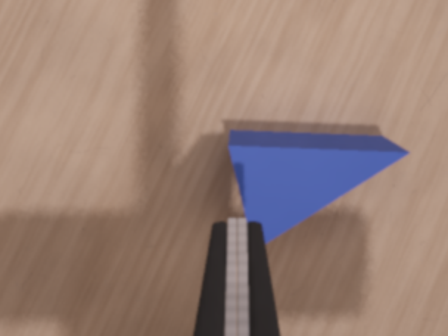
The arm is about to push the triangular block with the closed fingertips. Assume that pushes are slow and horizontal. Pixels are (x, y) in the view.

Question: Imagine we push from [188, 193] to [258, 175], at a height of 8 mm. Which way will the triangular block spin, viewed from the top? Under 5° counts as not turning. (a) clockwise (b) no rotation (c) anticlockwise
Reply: b

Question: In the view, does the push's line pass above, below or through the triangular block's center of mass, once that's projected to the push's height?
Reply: Through it

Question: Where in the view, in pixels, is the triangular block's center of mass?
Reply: [292, 170]
